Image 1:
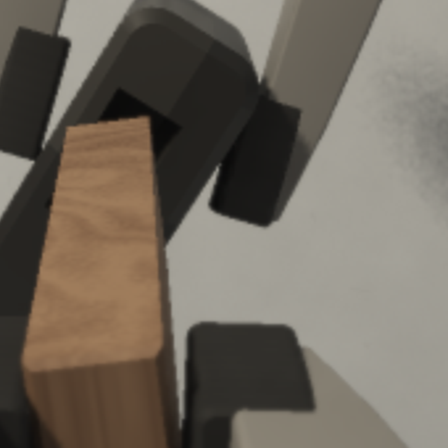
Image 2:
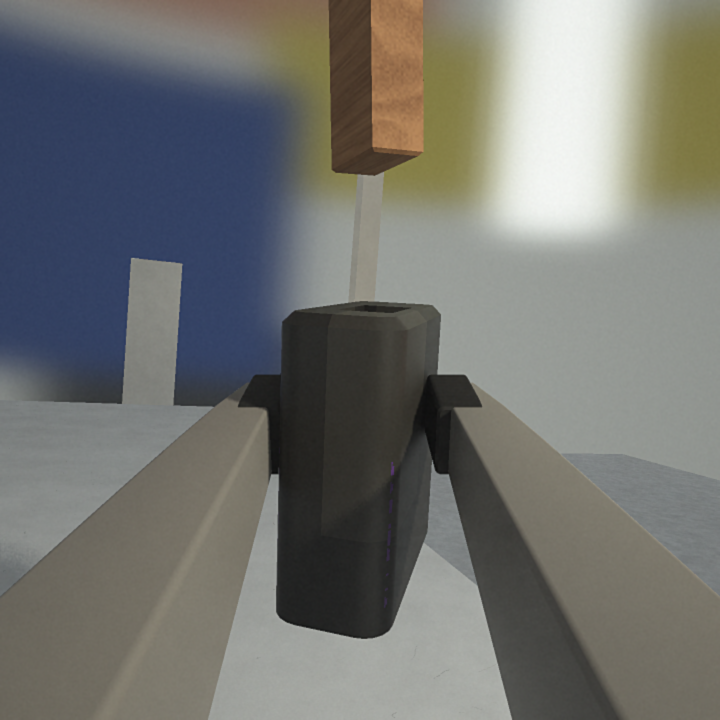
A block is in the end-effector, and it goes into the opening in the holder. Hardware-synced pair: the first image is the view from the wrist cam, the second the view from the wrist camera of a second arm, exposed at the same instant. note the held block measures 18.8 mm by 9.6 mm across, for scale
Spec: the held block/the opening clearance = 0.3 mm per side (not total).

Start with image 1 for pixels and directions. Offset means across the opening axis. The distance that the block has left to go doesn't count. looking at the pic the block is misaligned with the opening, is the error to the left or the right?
to the right

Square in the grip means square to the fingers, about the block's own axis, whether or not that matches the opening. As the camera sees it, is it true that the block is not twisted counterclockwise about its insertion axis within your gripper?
No

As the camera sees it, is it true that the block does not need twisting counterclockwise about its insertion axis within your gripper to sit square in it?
Yes

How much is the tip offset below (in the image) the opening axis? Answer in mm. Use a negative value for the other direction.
-0.9

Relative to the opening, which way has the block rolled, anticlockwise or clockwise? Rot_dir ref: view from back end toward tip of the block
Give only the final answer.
anticlockwise

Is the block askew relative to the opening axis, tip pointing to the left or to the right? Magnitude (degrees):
left, 2.4 degrees

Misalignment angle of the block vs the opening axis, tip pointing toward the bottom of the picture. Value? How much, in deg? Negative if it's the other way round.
-3.1

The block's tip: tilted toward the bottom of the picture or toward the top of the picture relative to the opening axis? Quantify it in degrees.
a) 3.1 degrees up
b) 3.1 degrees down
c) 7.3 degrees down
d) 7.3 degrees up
a

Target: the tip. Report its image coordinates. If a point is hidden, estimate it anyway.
(118, 197)

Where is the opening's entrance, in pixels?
(112, 167)

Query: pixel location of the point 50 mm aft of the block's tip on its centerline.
(114, 335)

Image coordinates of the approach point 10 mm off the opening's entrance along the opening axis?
(108, 180)

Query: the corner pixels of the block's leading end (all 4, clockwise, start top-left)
(73, 130), (144, 121), (162, 263), (93, 271)

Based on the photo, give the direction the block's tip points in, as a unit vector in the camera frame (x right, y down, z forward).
[0.02, -0.30, 0.95]

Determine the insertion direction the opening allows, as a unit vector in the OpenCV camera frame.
[0.06, -0.25, 0.97]

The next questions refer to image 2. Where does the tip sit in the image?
(374, 164)

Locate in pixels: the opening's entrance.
(377, 308)

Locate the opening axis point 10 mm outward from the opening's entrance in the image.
(379, 256)

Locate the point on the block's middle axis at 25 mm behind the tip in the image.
(373, 20)

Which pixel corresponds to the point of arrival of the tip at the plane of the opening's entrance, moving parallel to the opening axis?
(368, 308)

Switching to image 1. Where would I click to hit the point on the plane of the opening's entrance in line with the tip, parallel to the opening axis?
(127, 160)

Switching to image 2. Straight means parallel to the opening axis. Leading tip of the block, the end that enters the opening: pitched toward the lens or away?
Toward the lens

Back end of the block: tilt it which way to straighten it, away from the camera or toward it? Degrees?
Toward the camera, 2.2°

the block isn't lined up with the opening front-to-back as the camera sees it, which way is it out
forward, toward the camera

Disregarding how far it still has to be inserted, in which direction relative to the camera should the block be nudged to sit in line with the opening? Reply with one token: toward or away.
away
